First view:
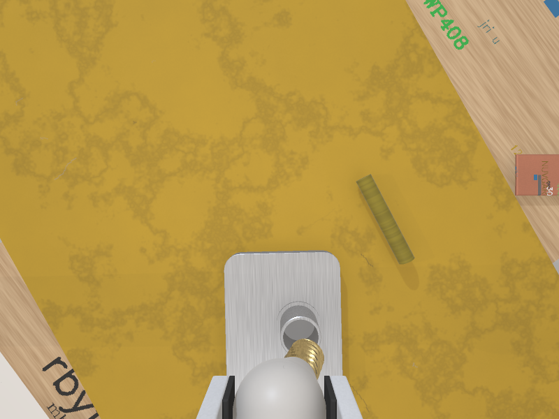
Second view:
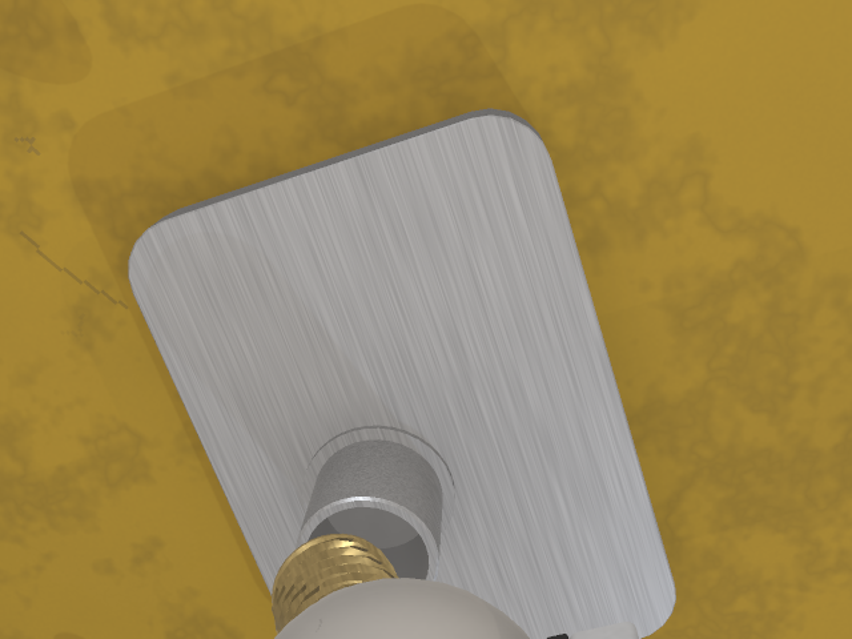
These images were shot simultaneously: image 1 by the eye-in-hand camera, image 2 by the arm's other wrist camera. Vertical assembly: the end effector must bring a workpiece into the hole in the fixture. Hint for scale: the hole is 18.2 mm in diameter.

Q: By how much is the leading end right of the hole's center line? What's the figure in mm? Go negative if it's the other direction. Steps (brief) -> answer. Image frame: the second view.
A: Leading end at [332, 590], hole at [366, 561]
Gap along the axis ≈ 10.9 mm
Pushed straight in, it lands at [343, 544]
Its miss has a component of 26.1 px left
Scale that way ≈ 6.9 px/mm
Offset = 26.1 / 6.9 = 3.8 mm
=> -3.8
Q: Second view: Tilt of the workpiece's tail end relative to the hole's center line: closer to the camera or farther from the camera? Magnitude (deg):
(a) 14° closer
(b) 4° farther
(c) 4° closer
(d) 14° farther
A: a
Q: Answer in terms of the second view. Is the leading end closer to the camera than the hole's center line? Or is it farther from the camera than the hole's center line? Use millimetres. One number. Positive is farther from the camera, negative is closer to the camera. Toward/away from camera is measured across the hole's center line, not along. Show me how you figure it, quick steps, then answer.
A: The second view: leading end at [332, 590], hole at [366, 561]
The first view: leading end at [307, 355], hole at [300, 337]
Let g be the gap along the axis, d the offset away from the second view's camera, and s the offset to the right in the second view
s ≈ -3.8 mm
In the second view it looks 4.5 mm out along the axis: 0.57 g + 0.82 d + 0.02 s = 4.5
In the first view it looks 8.0 mm out along the axis: 0.4 g - 0.72 d - 0.57 s = 8.0
Solving: g = 10.9 mm, d = -2.0 mm
=> -2.0
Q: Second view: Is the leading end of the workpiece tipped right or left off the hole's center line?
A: Left
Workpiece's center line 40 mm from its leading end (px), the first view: [276, 415]
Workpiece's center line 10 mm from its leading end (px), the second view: [347, 625]
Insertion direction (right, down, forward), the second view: [0.05, -0.34, 0.94]
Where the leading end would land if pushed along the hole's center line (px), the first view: [305, 344]
